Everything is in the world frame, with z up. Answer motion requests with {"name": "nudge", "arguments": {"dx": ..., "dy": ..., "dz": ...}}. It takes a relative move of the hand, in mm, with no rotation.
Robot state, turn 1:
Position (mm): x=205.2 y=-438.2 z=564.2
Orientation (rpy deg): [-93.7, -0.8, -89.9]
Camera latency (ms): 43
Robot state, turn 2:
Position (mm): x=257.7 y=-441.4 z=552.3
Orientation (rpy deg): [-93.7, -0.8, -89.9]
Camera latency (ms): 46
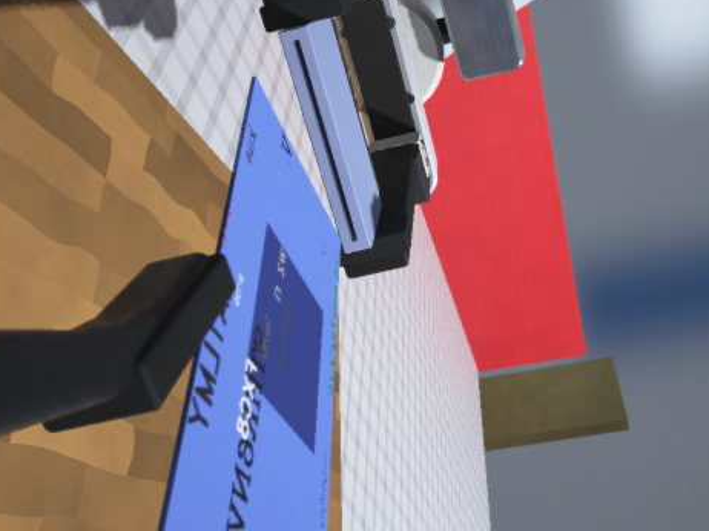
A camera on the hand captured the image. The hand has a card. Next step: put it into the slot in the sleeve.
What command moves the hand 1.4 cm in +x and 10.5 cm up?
{"name": "nudge", "arguments": {"dx": 14.0, "dy": 0.0, "dz": 105.0}}
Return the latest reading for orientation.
[-93.7, -0.8, -89.9]
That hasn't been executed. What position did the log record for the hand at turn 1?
x=205.2 y=-438.2 z=564.2
